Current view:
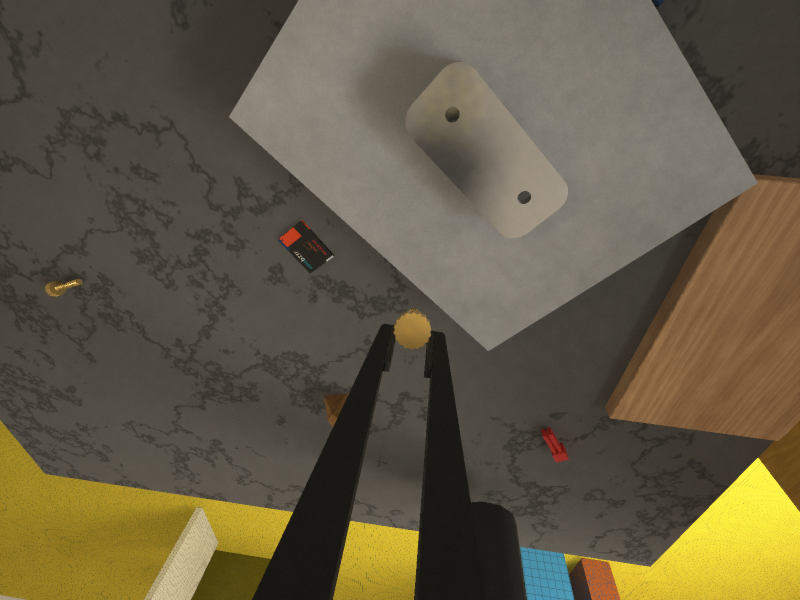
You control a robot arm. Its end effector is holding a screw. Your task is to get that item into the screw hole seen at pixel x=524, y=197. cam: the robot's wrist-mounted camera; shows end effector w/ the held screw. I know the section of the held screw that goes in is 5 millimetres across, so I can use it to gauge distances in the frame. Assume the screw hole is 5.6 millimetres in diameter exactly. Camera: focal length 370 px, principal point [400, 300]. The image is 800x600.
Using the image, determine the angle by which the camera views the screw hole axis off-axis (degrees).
20.5 deg
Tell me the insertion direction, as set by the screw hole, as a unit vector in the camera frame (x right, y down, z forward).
[0.12, -0.54, 0.83]
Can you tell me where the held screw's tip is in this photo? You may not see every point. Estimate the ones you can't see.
[413, 314]
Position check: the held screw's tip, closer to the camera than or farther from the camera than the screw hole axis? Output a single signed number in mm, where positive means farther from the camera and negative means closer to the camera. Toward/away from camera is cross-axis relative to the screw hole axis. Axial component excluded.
+26.9
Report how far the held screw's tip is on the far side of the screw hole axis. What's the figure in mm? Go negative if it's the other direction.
+26.9
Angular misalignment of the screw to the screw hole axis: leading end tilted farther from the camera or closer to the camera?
Farther
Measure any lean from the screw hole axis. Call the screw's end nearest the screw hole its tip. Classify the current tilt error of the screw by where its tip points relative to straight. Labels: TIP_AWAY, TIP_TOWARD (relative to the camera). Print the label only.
TIP_AWAY
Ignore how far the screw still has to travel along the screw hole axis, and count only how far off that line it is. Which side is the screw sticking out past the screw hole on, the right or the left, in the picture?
left
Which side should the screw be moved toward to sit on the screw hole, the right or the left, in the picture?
right
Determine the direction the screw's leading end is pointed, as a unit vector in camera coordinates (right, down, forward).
[0.05, -0.15, 0.99]
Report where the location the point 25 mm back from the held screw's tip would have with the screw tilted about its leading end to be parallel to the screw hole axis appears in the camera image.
[407, 356]
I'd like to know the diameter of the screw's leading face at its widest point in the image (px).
12 px
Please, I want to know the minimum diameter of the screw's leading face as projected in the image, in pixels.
12 px
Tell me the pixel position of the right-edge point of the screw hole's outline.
[531, 196]
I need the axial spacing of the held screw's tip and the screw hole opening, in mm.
40.6 mm
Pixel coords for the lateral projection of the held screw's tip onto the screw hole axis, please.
[544, 235]
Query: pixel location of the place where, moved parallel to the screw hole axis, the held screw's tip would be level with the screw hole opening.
[420, 266]
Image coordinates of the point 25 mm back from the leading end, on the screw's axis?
[412, 328]
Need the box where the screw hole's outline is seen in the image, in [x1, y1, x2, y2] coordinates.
[517, 191, 531, 204]
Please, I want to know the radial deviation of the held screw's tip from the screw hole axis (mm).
55.4 mm
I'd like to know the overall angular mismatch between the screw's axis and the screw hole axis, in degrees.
25.0 deg
